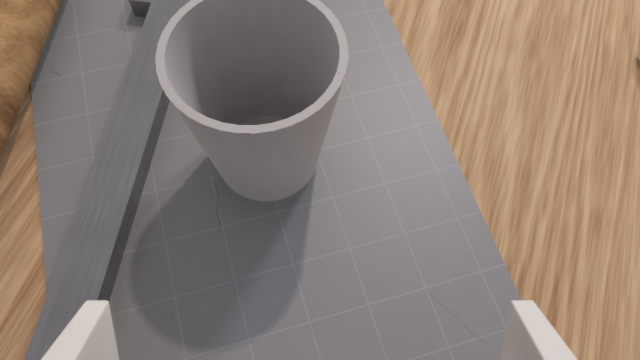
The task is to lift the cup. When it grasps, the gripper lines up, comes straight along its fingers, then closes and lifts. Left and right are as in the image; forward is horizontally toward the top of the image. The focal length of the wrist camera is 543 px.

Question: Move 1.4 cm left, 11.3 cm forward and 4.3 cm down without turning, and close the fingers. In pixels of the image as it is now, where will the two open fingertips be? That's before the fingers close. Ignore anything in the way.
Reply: [158, 89] and [401, 90]

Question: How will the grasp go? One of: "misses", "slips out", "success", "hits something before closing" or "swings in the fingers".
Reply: success
